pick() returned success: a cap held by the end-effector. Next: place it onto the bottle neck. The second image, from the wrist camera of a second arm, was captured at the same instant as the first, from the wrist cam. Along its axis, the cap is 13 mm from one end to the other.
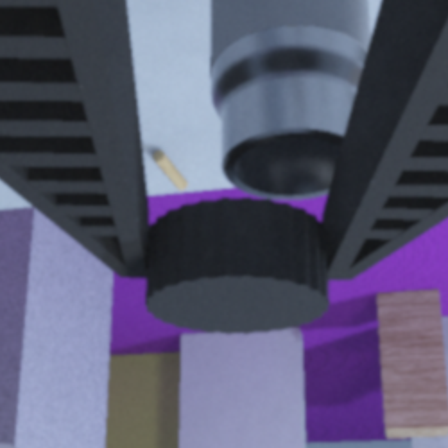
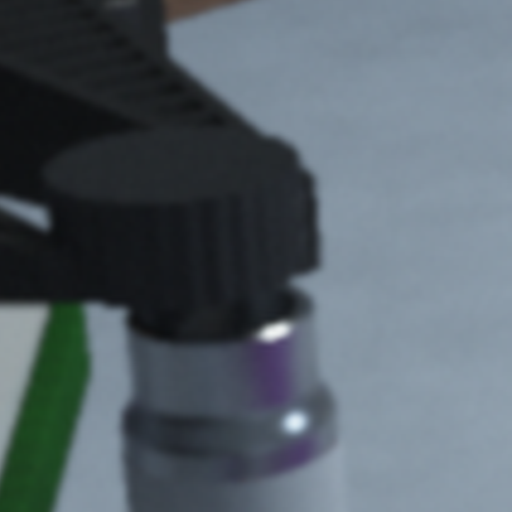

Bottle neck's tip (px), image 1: (293, 168)
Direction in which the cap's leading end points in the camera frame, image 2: [0.03, 0.93, 0.37]
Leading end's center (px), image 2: (181, 266)
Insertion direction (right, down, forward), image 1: [0.01, -0.94, 0.33]
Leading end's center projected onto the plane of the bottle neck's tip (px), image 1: (236, 186)
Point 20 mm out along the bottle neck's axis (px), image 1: (296, 281)
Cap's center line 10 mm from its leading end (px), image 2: (174, 186)
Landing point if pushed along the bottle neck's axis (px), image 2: (188, 339)

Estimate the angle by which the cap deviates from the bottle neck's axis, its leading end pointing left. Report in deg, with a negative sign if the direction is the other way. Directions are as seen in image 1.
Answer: 0

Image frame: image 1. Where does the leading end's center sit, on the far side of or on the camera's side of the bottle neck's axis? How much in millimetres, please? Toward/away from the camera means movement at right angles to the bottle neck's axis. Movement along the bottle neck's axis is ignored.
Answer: Far side, 5.6 mm

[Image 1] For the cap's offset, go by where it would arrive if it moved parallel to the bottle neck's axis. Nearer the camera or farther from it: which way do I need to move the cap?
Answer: Nearer the camera.
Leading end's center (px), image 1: (236, 235)
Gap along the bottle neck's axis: 9.4 mm
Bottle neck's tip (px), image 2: (219, 307)
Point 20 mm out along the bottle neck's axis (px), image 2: (205, 153)

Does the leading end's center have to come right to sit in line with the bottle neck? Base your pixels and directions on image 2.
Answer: Yes
